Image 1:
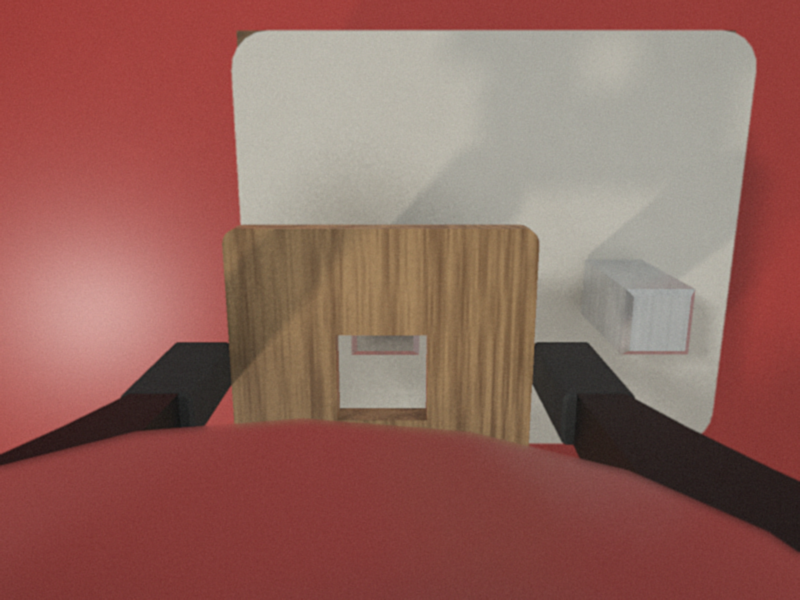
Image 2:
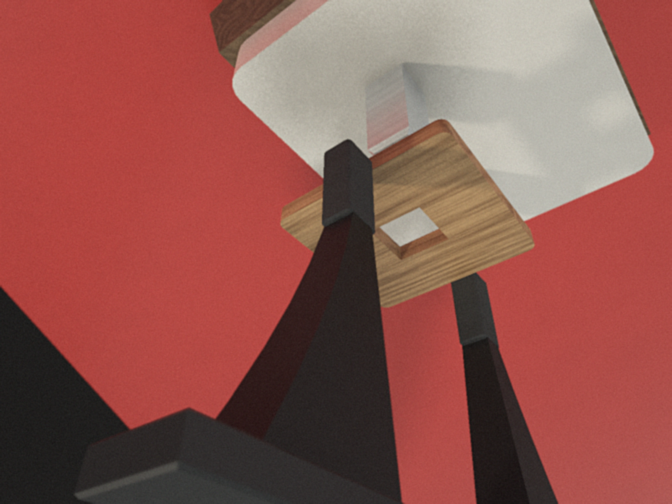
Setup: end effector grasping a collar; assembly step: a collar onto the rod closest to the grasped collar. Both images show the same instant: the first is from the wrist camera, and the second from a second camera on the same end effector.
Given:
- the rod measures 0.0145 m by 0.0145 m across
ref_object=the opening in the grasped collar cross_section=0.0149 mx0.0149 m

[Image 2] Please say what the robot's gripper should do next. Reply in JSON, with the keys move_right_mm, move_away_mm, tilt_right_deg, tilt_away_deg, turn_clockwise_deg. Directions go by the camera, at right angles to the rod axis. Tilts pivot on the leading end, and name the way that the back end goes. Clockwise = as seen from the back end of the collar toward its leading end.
{"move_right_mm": -0.1, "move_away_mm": 0.0, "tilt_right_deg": 0, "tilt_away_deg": 0, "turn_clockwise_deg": 0}
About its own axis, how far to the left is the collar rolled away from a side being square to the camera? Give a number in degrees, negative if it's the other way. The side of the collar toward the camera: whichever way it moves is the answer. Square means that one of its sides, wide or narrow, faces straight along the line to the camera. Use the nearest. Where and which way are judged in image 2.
28
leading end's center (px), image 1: [382, 367]
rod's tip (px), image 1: [385, 324]
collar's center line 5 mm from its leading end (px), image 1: [381, 378]
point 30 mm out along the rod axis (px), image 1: [381, 375]
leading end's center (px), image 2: [408, 221]
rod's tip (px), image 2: [401, 156]
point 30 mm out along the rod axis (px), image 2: [409, 231]
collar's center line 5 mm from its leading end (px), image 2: [409, 235]
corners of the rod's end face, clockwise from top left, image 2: [373, 153], [407, 134], [428, 159], [395, 177]
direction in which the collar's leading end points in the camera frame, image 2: [0.01, -0.77, 0.64]
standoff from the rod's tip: 2.64 cm
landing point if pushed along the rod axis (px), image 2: [401, 156]
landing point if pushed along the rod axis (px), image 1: [385, 323]
